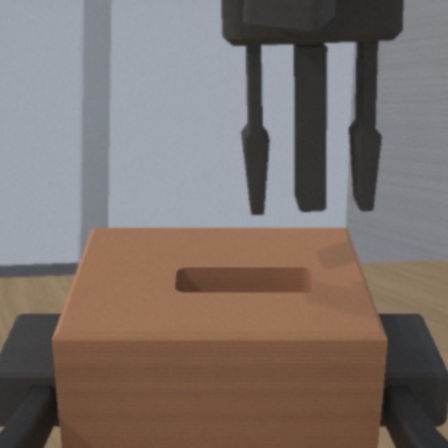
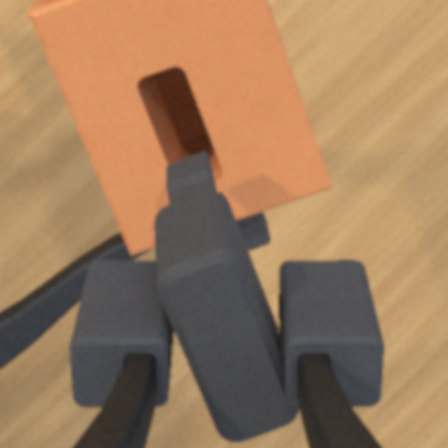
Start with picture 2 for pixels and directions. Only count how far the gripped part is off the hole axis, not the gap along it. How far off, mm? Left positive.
-3.3 mm

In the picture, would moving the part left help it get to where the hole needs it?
Yes

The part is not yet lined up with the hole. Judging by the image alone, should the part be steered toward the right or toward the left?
Toward the left

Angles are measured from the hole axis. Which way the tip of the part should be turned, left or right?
It should be turned to the right.

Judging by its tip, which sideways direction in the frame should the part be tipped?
Right

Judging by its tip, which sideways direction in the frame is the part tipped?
Left

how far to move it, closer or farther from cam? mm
closer, 7.6 mm

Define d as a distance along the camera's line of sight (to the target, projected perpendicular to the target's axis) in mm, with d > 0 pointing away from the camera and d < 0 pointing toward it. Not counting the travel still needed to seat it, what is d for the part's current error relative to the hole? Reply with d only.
7.6

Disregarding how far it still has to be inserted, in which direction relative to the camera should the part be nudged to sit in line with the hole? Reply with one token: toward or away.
toward

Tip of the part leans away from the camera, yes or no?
Yes

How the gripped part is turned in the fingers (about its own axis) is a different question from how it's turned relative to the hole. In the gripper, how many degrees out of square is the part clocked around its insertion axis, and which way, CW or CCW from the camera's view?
20° CCW

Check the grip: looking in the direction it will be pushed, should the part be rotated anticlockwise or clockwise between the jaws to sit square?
It should be rotated clockwise between the jaws.

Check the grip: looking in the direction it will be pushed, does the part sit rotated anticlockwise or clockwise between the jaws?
It sits rotated anticlockwise between the jaws.
